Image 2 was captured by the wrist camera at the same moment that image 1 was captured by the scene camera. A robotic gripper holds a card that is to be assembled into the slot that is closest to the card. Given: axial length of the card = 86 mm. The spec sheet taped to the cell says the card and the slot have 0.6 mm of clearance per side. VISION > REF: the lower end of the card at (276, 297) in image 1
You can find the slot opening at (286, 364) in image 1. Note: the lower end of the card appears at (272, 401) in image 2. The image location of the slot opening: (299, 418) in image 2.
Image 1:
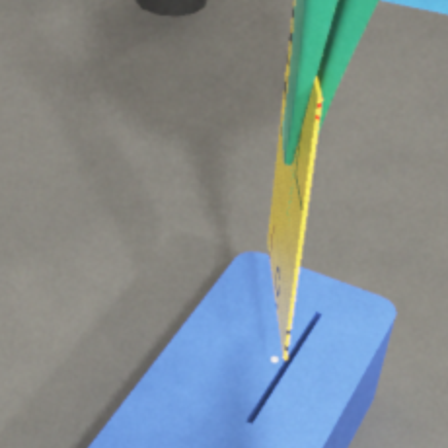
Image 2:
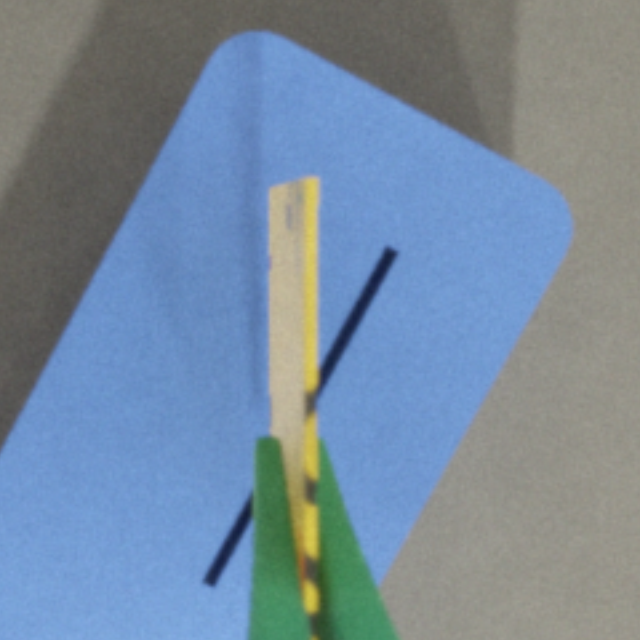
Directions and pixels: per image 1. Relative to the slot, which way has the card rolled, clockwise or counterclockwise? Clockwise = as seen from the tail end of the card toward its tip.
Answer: Counterclockwise

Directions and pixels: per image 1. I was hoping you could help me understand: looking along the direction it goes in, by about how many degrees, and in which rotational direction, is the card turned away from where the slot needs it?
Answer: 28° counterclockwise

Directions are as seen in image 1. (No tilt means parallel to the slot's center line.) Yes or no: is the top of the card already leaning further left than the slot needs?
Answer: yes

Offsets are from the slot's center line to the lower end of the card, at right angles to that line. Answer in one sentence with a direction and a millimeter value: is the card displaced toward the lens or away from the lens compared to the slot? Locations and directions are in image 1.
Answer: It is displaced 5 mm away from the lens.

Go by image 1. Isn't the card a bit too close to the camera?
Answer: No

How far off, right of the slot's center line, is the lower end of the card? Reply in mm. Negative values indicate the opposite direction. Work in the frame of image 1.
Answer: -6

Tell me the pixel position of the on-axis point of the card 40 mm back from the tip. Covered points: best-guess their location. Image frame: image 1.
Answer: (289, 190)

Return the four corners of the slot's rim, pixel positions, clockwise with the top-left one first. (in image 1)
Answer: (315, 312), (322, 314), (252, 423), (246, 420)

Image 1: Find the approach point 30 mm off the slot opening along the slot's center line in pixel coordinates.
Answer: (298, 293)

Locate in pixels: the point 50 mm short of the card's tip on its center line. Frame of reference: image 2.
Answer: (288, 471)

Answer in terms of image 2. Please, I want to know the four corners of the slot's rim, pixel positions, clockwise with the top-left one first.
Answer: (385, 246), (399, 253), (214, 587), (201, 580)

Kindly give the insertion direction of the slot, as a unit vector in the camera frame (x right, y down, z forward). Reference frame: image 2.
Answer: [0.00, -0.09, 1.00]

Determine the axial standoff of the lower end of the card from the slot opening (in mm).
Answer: 23 mm

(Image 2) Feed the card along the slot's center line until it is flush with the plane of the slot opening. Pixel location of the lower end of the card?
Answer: (263, 377)

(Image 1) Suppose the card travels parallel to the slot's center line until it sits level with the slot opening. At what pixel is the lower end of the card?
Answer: (267, 350)
